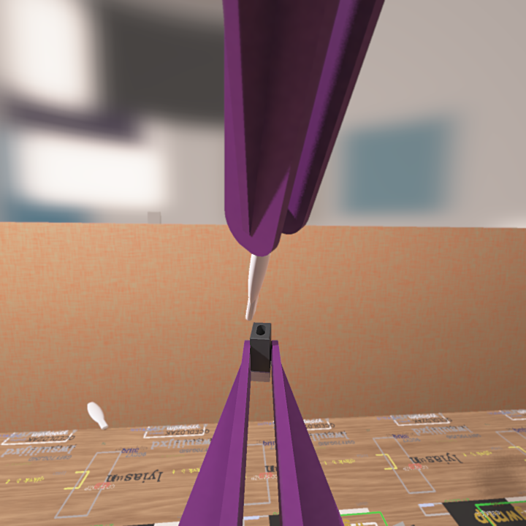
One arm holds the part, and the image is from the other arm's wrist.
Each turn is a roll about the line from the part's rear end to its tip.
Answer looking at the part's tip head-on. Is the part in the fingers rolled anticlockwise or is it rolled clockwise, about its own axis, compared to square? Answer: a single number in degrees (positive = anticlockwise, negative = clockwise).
-23
